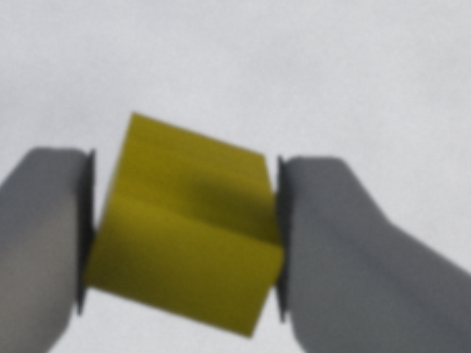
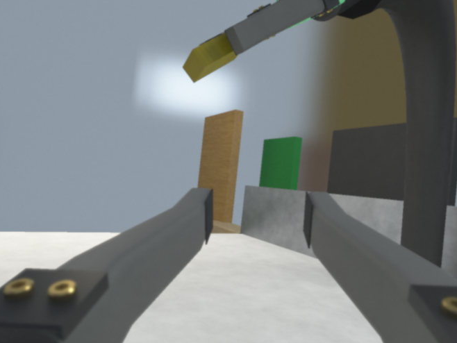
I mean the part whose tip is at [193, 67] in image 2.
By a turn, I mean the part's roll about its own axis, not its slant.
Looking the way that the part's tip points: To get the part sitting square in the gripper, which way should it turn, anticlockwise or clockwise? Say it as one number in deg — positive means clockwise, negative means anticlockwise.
-17
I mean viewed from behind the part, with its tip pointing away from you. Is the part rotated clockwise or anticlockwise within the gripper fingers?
clockwise
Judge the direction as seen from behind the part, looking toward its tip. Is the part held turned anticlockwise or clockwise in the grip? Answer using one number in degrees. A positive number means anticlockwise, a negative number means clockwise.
-17
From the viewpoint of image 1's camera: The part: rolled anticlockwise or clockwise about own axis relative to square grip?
clockwise
